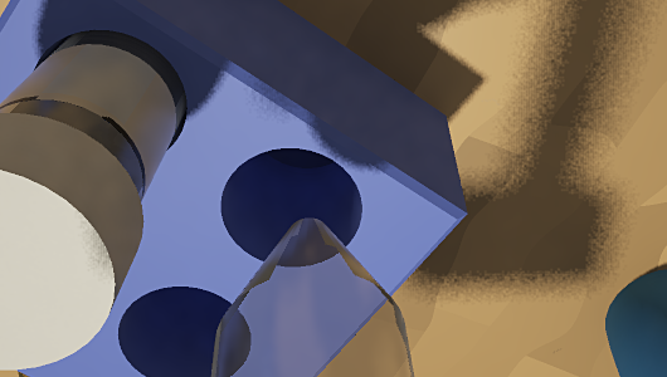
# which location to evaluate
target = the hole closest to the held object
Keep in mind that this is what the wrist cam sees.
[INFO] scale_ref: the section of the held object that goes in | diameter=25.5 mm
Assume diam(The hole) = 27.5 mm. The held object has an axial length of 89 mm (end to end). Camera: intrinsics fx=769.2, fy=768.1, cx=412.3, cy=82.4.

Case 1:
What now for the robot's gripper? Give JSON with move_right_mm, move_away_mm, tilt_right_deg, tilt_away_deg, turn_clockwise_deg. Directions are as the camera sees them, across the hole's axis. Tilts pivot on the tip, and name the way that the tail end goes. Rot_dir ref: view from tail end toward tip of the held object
{"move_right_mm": -3.4, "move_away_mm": 12.4, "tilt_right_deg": -6, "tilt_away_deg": -4, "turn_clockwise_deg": 0}
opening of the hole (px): [292, 209]
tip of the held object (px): [308, 233]
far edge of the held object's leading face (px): [306, 249]
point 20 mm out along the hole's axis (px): [281, 274]
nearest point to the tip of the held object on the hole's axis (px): [278, 293]
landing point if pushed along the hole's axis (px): [317, 157]
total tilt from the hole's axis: 6.6 degrees
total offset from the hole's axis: 13 mm
